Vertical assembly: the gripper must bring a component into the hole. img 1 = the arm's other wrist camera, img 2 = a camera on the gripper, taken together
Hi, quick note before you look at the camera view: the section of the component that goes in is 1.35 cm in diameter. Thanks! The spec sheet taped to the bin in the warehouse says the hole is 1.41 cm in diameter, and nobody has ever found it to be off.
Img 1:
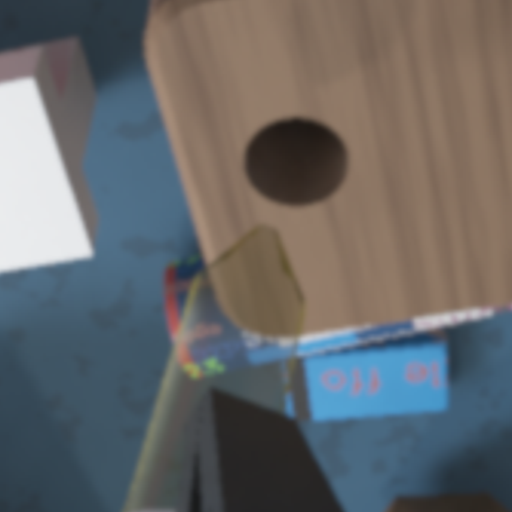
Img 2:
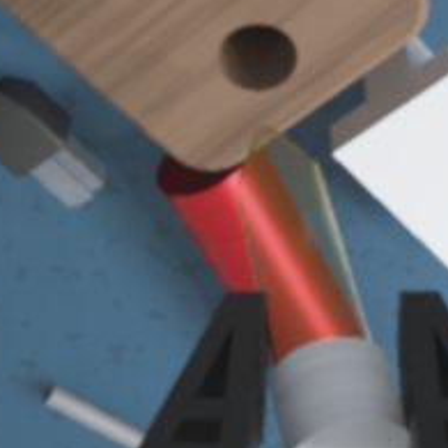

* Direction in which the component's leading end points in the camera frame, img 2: [-0.21, -0.68, 0.70]

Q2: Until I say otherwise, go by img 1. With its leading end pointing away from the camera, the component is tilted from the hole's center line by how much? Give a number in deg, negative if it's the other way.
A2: -6

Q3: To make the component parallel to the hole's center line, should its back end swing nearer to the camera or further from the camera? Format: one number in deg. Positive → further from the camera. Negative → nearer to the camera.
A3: -6
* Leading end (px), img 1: [265, 234]
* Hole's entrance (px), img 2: [257, 58]
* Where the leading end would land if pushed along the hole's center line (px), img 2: [264, 75]
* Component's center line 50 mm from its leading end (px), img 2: [328, 375]
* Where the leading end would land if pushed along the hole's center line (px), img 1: [267, 157]

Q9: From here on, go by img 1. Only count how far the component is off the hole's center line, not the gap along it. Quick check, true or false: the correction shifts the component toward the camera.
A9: False

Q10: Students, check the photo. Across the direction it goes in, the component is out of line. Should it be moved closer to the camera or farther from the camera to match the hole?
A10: Farther
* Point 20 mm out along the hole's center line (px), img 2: [258, 123]

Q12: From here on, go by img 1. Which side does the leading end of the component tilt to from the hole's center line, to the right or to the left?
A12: Right

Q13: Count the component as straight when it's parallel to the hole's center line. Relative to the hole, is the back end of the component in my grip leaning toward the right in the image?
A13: No
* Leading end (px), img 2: [265, 133]

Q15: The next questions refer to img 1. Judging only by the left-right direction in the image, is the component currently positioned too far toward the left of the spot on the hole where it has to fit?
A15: Yes

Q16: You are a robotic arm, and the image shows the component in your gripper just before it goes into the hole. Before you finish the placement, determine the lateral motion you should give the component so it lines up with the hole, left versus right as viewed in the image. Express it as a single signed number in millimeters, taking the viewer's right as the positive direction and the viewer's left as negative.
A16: +3.8 mm
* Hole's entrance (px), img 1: [296, 162]
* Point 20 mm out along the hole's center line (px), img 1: [296, 251]

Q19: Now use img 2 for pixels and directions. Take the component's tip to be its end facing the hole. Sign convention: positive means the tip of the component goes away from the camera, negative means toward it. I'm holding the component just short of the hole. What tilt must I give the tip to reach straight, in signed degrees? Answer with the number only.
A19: 5

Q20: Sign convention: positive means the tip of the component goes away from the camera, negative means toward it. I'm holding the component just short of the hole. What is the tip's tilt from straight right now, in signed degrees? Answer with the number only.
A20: -5
